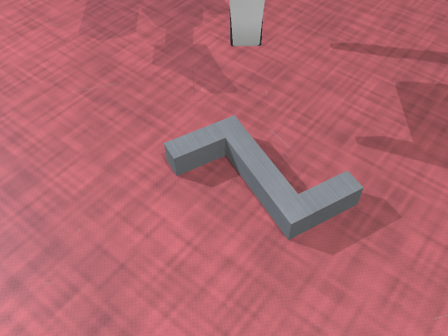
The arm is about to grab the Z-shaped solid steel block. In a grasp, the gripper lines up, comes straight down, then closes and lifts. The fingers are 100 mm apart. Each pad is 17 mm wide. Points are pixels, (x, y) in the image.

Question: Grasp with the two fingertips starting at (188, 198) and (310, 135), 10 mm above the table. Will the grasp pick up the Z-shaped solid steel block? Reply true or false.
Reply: true
